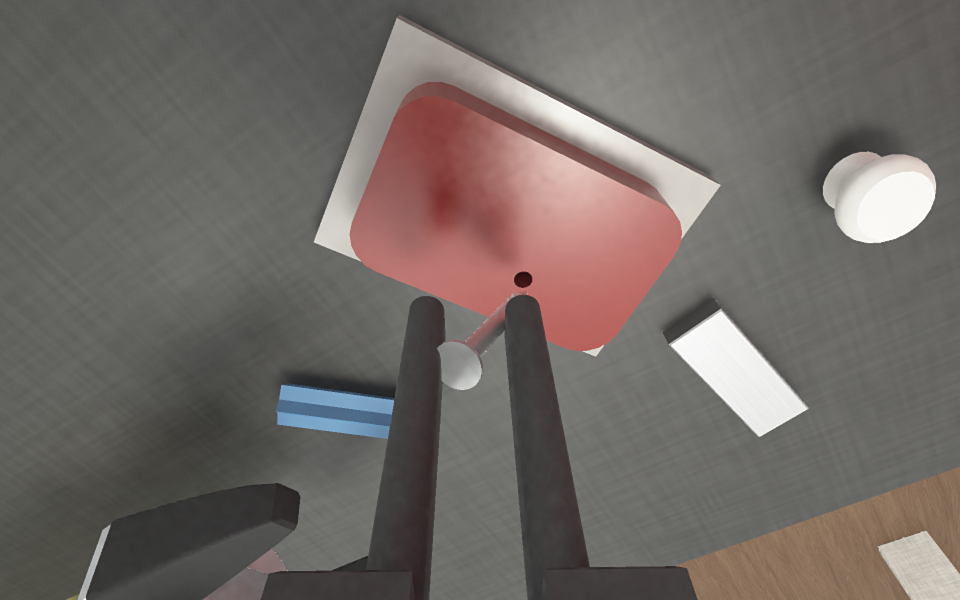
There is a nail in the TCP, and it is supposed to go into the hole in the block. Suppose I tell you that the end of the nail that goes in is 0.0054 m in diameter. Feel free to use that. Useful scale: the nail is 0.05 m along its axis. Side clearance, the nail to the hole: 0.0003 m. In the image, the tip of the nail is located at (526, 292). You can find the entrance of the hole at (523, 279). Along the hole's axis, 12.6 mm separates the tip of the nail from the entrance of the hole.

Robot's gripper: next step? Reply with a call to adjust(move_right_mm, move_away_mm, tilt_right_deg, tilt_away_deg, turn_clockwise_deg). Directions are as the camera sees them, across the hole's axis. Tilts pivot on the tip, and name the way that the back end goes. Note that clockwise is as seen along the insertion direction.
adjust(-0.4, 2.7, 21, 14, 0)
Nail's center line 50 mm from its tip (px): (457, 365)
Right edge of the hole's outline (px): (532, 278)
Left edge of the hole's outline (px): (513, 281)
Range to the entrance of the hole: 18.6 cm
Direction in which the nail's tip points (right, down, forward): [0.38, -0.35, 0.86]
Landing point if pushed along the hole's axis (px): (523, 271)
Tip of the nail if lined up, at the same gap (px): (526, 300)
